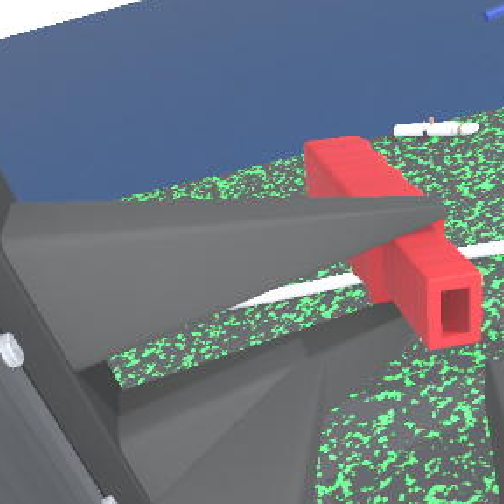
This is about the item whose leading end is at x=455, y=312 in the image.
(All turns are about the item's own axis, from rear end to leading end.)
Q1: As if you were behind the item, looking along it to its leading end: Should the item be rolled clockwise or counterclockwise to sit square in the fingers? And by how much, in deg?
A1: 14° clockwise
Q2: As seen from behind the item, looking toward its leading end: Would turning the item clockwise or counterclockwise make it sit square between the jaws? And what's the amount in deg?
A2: 14° clockwise
